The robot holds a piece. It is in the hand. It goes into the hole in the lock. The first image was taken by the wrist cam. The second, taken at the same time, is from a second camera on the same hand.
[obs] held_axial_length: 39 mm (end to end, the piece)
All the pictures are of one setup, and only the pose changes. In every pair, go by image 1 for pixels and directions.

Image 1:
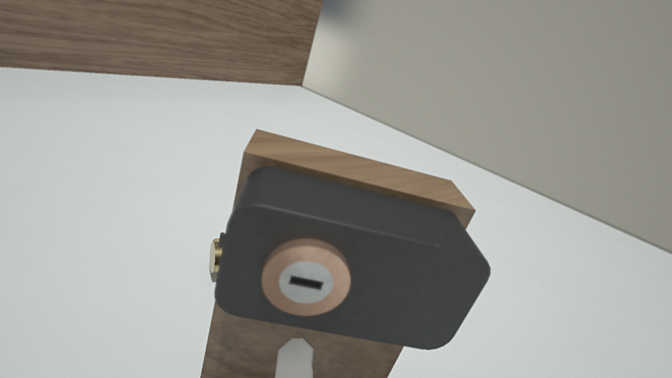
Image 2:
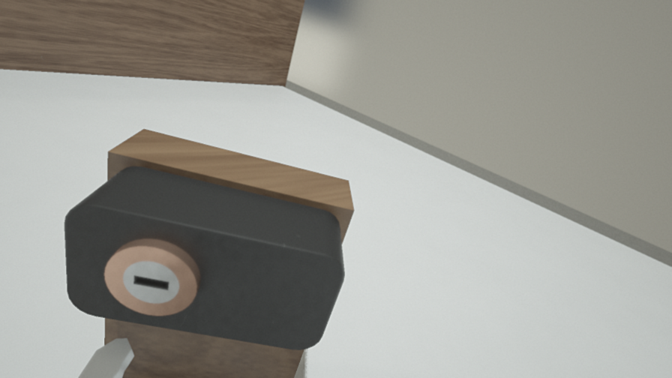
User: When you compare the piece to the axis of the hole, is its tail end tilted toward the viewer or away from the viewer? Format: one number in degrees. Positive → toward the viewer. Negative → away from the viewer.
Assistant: 0
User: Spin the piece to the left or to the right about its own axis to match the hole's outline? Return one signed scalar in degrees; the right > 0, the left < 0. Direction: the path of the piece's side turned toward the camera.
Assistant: 16
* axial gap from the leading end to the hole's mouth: 14.1 mm

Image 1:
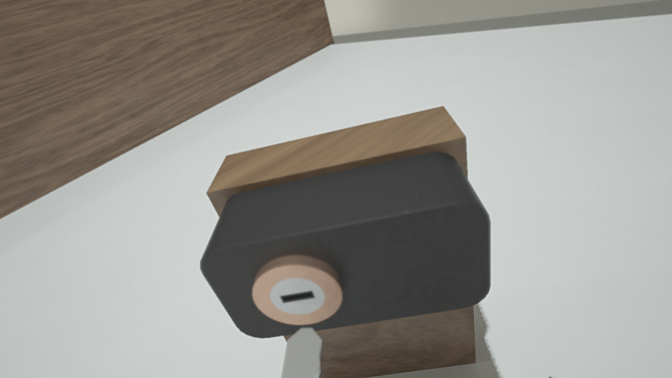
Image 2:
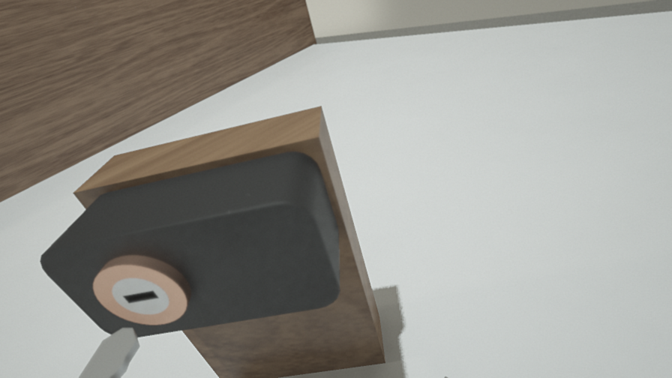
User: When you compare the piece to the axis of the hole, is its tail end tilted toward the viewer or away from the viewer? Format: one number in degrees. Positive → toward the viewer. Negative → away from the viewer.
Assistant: 0
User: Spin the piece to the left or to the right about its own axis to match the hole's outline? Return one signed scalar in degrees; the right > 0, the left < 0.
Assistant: -10
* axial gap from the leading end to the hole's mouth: 11.6 mm

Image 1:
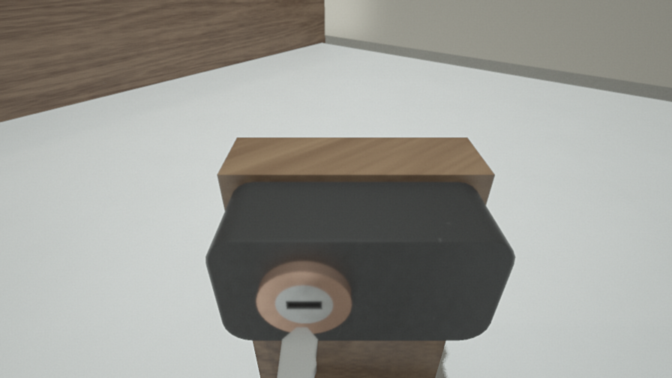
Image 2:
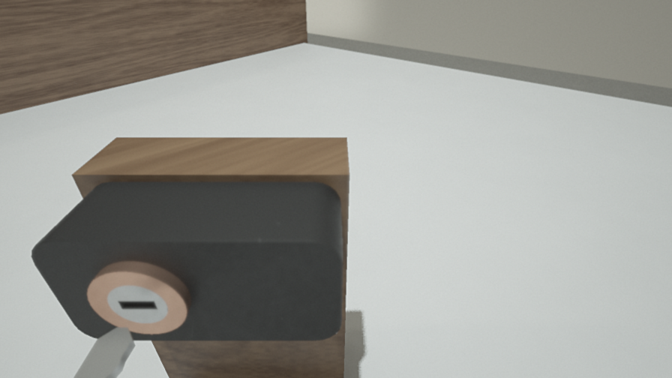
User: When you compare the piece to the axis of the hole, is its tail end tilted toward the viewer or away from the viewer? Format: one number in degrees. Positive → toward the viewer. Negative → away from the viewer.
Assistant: 0
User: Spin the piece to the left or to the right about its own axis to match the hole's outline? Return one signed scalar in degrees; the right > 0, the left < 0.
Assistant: 0
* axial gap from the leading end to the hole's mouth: 6.9 mm

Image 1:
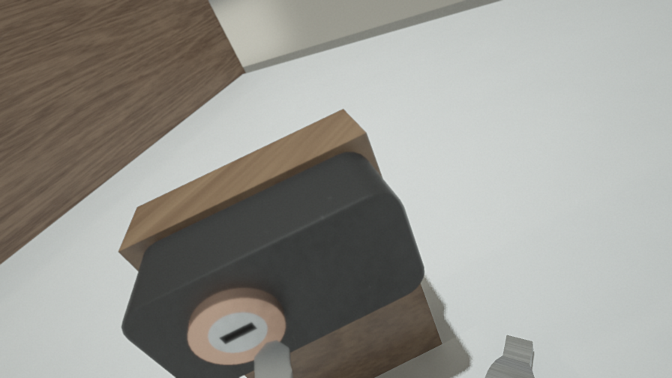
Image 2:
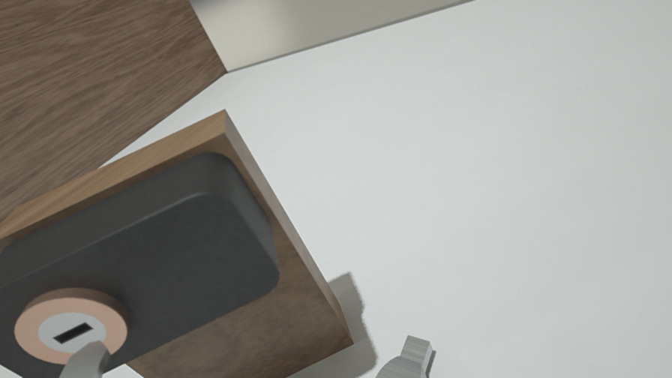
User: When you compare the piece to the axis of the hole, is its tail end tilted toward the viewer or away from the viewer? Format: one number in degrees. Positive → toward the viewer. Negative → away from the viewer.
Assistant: 4
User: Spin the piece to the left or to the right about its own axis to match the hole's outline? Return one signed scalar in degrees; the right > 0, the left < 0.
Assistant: -17
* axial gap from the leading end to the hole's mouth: 7.0 mm

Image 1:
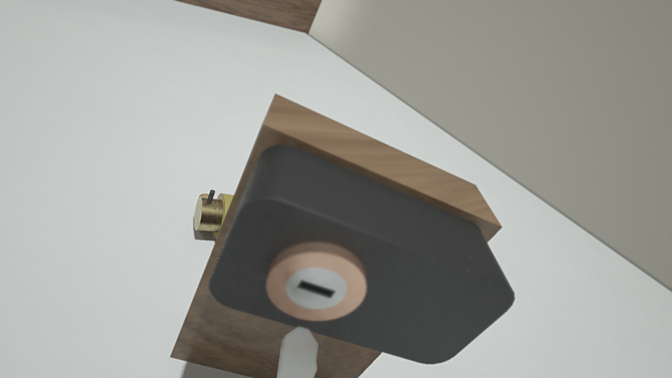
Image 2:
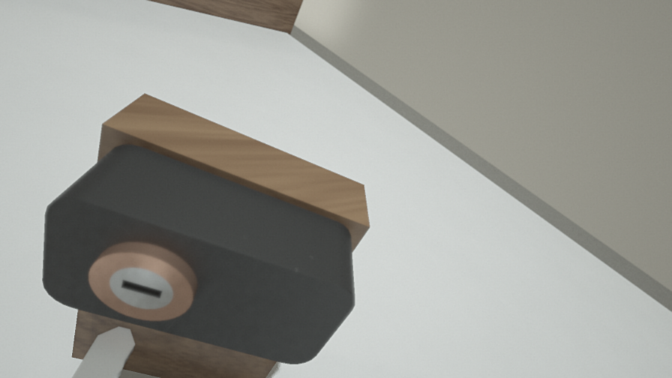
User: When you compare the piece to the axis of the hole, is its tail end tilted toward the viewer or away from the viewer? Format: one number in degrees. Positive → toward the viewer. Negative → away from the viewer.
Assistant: 0
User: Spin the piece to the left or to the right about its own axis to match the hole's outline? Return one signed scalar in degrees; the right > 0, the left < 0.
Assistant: 1
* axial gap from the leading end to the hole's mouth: 6.3 mm
